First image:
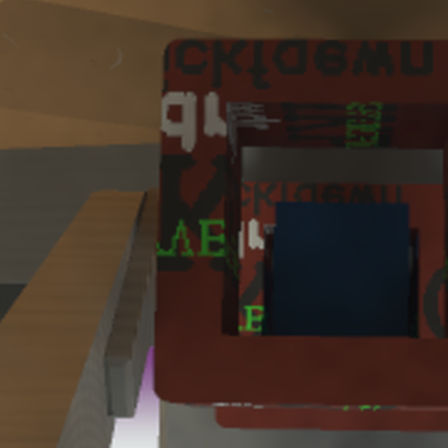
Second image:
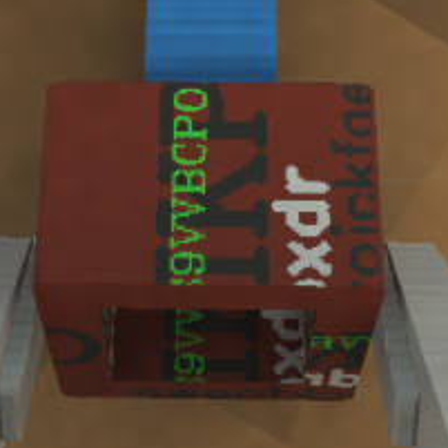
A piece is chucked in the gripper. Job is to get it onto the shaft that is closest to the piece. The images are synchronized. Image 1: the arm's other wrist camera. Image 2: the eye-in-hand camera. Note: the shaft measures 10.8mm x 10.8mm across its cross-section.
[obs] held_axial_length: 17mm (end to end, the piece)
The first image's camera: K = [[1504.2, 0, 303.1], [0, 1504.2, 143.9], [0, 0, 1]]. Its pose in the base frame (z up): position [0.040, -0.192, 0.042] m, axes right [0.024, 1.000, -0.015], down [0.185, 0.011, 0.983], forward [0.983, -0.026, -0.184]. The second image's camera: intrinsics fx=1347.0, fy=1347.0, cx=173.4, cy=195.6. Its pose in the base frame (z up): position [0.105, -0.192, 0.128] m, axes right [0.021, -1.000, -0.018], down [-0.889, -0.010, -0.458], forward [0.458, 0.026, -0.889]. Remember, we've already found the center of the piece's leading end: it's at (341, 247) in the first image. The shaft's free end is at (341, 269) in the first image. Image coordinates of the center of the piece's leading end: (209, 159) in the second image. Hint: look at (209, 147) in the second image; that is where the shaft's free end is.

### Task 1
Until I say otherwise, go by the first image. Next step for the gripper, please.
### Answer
It's lined up and straight, so push it straight on.
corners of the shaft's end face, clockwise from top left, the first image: (274, 201), (409, 203), (408, 338), (272, 336)
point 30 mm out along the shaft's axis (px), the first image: (341, 218)
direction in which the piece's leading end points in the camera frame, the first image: [0.02, 0.19, 0.98]
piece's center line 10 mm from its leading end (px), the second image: (208, 267)
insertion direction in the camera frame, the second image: [0.02, -0.89, 0.46]
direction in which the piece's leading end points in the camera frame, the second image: [0.02, -0.89, 0.45]
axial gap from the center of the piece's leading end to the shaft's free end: 0 mm
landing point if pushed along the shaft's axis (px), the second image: (209, 157)
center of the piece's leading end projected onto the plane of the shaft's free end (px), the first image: (341, 248)
